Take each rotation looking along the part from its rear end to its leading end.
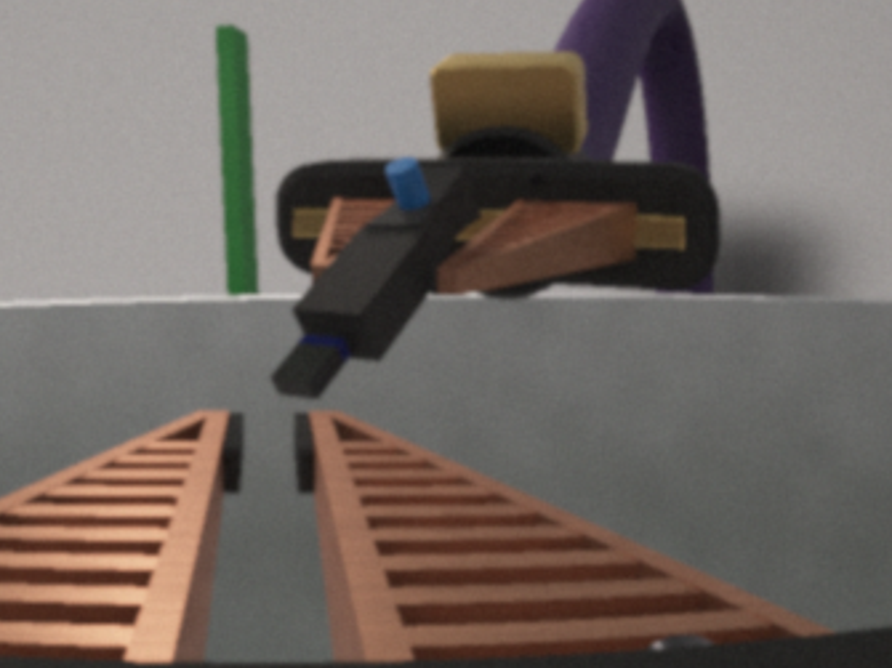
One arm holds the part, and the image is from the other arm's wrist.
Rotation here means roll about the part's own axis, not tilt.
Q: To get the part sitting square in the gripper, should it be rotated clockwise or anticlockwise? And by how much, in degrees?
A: 10 degrees anticlockwise
